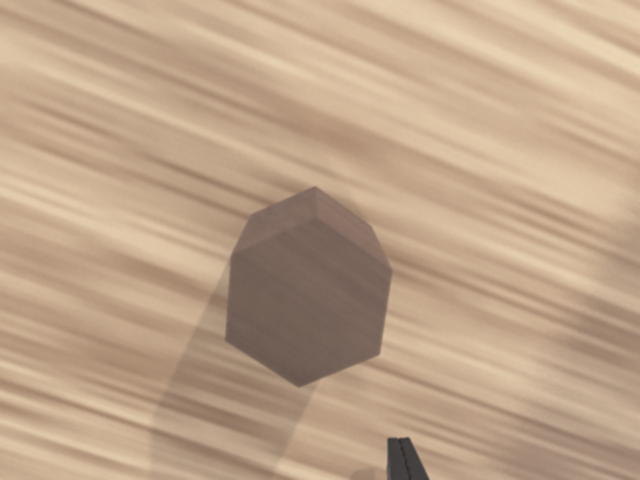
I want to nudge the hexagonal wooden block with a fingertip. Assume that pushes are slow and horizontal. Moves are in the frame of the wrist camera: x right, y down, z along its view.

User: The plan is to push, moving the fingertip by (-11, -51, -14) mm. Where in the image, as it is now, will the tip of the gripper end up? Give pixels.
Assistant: (362, 285)

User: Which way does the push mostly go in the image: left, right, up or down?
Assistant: up

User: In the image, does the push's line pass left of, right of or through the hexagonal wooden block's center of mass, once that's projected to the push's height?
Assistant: Right of it

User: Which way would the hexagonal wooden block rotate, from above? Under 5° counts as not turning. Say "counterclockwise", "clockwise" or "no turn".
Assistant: counterclockwise
